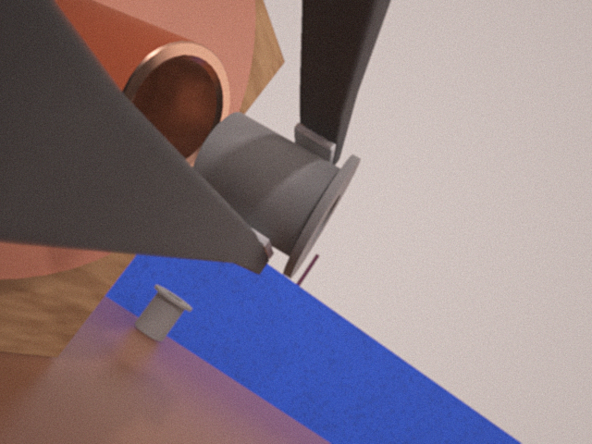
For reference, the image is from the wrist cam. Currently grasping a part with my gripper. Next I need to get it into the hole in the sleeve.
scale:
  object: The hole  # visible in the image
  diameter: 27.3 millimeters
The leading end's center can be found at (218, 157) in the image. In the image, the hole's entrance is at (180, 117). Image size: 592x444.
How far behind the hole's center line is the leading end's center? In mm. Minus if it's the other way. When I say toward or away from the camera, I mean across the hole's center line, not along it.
3

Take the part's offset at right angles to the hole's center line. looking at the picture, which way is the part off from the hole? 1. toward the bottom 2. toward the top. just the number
1

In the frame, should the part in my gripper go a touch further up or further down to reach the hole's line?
up

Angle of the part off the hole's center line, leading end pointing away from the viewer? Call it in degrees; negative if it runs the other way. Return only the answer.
-17

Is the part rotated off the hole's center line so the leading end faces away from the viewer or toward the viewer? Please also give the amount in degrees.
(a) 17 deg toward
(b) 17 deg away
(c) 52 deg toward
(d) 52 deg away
a
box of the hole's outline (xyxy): [133, 61, 219, 168]
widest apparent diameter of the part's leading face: 99 px
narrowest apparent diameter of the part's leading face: 35 px
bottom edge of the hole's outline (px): (156, 166)
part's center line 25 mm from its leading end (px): (307, 208)
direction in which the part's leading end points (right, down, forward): [-0.86, -0.50, 0.11]
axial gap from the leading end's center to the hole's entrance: 13 mm
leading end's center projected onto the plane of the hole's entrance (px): (180, 136)
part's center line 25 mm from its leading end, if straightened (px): (302, 202)
